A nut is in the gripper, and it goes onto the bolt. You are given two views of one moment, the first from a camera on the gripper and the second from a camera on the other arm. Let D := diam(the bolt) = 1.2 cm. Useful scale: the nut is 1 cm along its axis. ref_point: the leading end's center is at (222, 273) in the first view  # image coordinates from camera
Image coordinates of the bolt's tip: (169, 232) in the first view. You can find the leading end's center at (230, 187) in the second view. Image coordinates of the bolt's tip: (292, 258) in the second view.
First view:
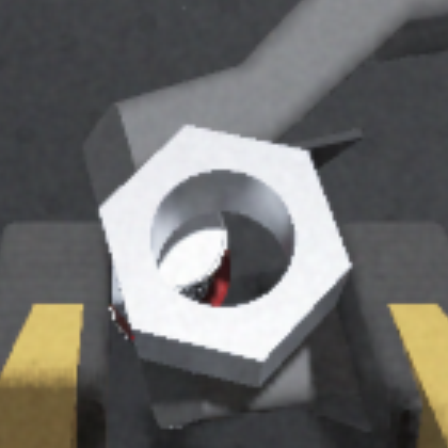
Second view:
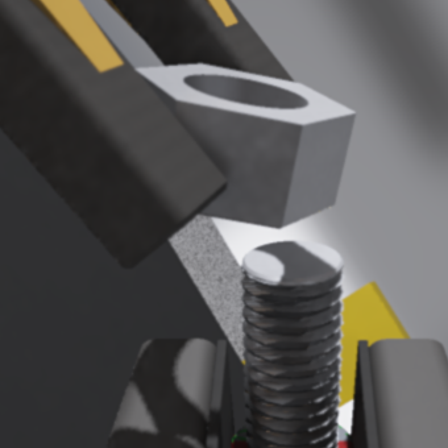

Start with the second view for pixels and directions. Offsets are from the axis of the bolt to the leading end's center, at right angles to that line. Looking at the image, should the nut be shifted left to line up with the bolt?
No
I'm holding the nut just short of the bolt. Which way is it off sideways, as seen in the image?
Left.
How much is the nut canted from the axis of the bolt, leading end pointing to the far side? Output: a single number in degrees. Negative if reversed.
+0.6
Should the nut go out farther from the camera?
Yes
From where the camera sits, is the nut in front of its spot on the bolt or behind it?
in front
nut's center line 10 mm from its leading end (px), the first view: (222, 237)
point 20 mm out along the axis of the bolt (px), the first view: (172, 195)
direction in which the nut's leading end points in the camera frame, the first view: [0.06, 0.47, 0.88]
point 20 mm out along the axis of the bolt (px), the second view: (292, 78)
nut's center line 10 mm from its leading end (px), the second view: (246, 92)
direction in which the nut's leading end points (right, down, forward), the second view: [-0.19, 0.89, 0.41]
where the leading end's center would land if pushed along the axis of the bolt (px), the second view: (233, 269)
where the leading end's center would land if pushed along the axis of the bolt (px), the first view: (216, 285)
